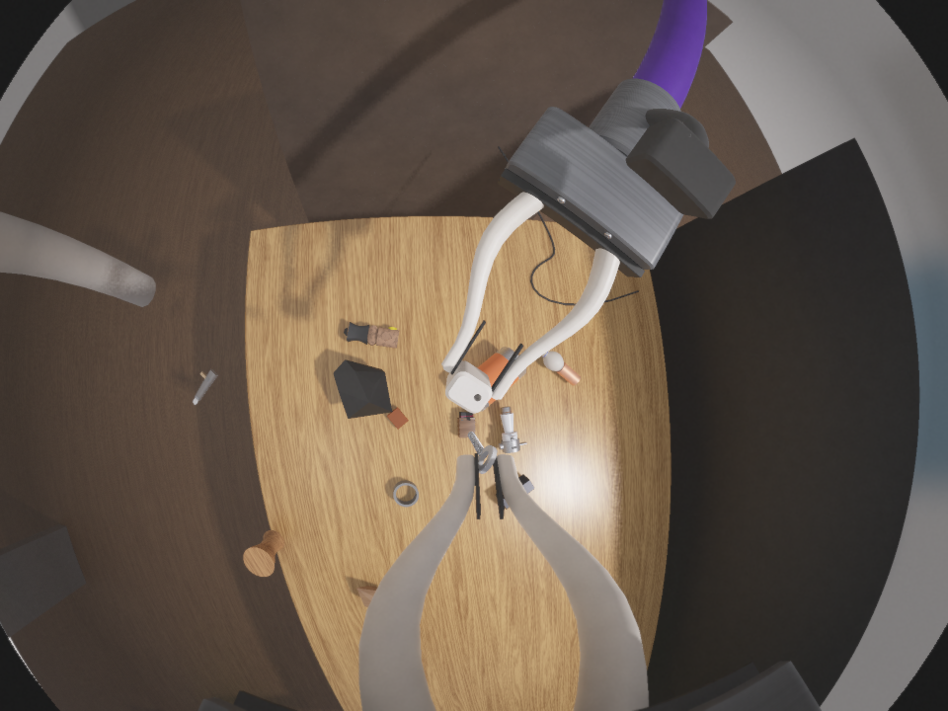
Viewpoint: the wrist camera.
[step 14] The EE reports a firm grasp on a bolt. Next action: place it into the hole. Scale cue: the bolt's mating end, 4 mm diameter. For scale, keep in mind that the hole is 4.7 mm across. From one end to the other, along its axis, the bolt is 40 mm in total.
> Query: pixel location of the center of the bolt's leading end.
(471, 434)
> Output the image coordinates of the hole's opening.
(477, 397)
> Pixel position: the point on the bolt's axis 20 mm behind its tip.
(479, 448)
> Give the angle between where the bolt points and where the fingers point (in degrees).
12.9
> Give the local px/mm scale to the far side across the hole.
1.5
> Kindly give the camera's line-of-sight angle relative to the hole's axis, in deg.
21.9
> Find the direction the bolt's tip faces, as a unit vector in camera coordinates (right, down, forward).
[-0.20, -0.13, 0.97]
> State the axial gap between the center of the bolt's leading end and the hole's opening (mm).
27
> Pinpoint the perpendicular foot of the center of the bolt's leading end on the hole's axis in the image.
(479, 416)
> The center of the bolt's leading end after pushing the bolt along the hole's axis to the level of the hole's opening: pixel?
(470, 414)
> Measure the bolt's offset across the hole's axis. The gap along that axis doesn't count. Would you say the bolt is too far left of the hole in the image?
Yes
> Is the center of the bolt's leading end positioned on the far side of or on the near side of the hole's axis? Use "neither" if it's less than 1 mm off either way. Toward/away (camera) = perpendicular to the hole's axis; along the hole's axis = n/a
far side
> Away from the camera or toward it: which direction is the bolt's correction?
Toward the camera.
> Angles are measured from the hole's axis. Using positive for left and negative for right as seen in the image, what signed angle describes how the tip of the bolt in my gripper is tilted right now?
10.2°
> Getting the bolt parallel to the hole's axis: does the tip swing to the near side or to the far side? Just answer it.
near side
